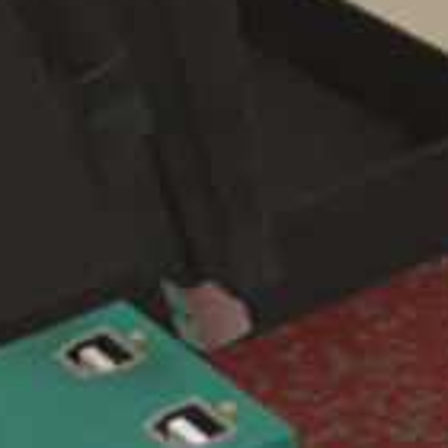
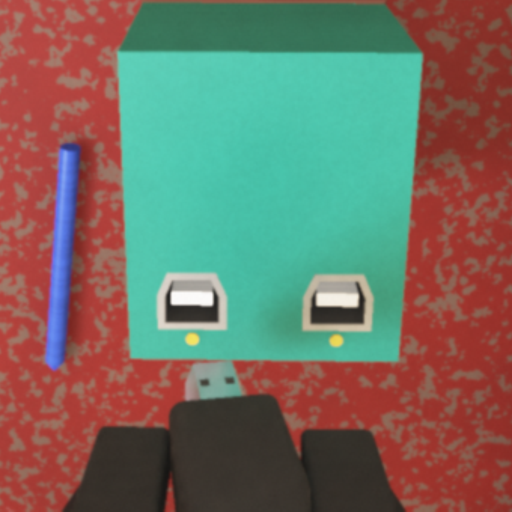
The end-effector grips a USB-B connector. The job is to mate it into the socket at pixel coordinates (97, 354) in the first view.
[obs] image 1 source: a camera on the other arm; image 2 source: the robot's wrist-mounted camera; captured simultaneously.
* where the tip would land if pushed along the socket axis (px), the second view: (214, 341)
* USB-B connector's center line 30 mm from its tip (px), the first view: (150, 146)
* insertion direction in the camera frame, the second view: [0.02, -0.30, 0.95]
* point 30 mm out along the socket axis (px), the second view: (368, 452)
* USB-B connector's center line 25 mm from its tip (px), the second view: (239, 498)
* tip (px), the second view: (212, 384)
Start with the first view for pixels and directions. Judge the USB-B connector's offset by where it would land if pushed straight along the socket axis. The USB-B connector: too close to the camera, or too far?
Too close
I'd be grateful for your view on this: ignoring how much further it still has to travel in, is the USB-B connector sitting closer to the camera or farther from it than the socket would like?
closer
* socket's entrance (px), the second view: (338, 303)
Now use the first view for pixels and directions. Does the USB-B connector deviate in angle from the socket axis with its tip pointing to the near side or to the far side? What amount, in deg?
near side, 2°
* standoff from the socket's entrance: 10.0 mm
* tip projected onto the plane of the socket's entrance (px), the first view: (216, 396)
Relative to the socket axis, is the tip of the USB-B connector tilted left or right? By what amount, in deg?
right, 14°
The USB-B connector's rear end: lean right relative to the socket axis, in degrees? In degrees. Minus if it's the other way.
-14
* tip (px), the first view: (214, 335)
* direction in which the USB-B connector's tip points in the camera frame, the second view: [-0.14, -0.12, 0.98]
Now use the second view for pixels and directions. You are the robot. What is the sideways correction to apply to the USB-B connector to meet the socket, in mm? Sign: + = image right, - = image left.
+19.7 mm
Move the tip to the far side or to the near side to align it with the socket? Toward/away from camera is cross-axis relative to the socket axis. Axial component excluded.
near side
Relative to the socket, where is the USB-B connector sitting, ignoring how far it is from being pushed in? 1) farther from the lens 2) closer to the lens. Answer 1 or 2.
1
